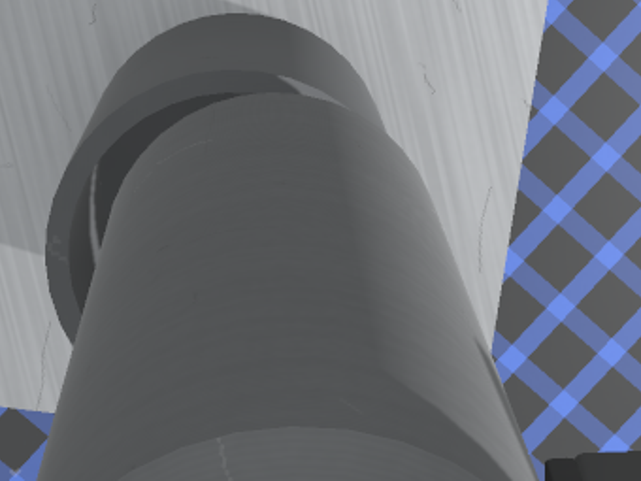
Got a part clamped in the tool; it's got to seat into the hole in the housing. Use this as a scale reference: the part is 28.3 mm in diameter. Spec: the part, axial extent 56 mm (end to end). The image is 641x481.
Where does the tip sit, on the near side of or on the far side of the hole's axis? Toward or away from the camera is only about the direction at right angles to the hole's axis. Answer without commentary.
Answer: near side

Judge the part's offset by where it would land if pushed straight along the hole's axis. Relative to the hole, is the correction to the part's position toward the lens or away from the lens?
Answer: Away from the lens

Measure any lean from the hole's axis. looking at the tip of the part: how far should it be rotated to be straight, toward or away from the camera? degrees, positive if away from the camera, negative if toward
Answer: +3.0°

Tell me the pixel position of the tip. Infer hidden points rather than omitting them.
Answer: (272, 245)

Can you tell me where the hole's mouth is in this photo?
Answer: (232, 253)

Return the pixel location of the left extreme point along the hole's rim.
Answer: (68, 254)

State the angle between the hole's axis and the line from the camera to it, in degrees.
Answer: 19.8 deg

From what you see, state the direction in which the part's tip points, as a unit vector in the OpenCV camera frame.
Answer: [-0.03, -0.15, 0.99]

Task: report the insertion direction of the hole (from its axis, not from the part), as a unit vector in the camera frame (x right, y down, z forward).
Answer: [-0.03, -0.10, 1.00]

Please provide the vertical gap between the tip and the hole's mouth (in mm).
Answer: 2.5 mm

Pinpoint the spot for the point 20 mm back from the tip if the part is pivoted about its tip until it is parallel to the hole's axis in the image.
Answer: (276, 343)

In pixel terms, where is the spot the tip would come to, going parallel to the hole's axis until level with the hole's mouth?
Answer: (272, 236)

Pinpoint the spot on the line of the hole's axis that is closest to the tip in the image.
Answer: (232, 263)

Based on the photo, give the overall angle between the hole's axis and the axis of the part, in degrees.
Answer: 3.0 deg
